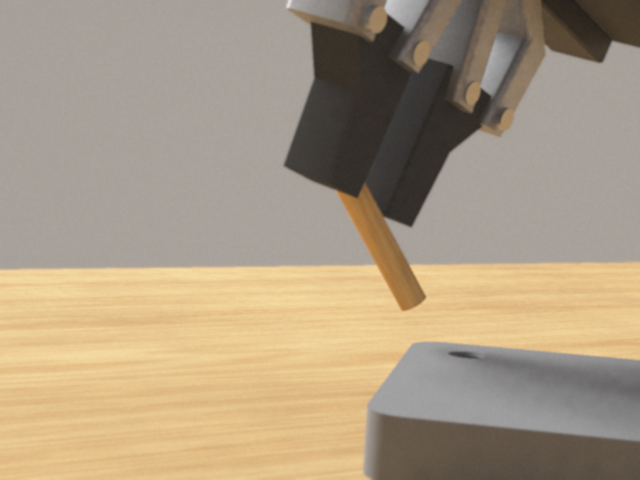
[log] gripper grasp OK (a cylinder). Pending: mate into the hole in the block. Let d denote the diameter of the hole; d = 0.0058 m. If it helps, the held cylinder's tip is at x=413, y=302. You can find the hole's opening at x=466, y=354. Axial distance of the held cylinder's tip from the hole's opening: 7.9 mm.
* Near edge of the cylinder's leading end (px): x=414, y=307
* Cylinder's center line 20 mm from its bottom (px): x=364, y=213
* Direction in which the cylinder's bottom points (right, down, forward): [0.47, 0.85, 0.24]
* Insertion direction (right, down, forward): [-0.06, 0.99, 0.09]
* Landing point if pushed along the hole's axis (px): x=410, y=343
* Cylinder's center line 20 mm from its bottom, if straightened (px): x=420, y=198
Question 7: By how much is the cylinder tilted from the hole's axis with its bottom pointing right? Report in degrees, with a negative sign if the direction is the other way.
30
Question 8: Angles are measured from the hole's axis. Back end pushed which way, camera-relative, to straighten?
Away from the camera.
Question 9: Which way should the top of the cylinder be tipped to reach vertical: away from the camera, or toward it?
away
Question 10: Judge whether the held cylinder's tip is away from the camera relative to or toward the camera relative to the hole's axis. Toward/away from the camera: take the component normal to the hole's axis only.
Away
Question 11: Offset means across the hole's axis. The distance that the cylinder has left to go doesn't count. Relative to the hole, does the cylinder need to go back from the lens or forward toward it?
Forward toward the lens, 7.4 mm.
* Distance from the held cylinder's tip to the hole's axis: 13.0 mm
